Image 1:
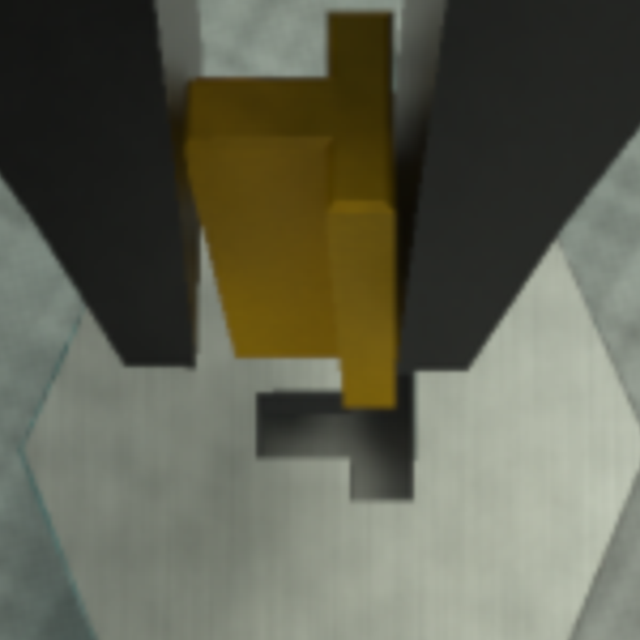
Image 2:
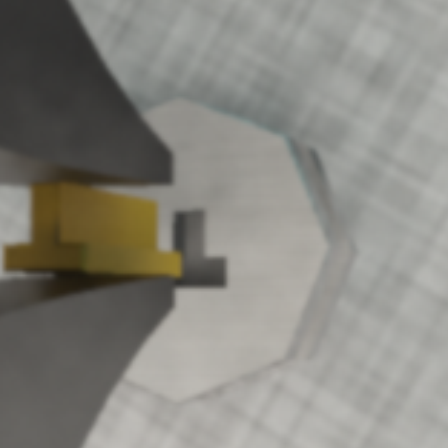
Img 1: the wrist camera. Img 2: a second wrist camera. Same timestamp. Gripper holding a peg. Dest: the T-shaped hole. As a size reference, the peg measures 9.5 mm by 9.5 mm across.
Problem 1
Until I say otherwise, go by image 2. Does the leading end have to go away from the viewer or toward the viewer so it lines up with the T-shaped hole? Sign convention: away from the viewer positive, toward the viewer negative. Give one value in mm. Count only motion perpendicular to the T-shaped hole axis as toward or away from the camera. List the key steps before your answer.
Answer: Image 2: leading end at (146, 239), T-shaped hole at (189, 249)
Image 1: leading end at (315, 332), T-shaped hole at (335, 424)
Let g be the gap along the axis, d the offset away from image 2's camera, and s the offset downward in image 2
s ≈ -0.6 mm
In image 2 it looks 5.5 mm out along the axis: 0.31 g + 0.95 d = 5.5
In image 1 it looks 5.6 mm out along the axis: 0.28 g - 0.93 d - 0.25 s = 5.6
Solving: g = 18.6 mm, d = -0.3 mm
Answer: 0.3
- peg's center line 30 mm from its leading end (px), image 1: (289, 120)
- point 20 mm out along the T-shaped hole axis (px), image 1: (323, 329)
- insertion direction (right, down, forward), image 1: [0.06, 0.14, 0.99]
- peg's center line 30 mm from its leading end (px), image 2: (48, 227)
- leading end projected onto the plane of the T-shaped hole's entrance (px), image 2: (191, 245)
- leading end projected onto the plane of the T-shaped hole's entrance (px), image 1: (327, 419)
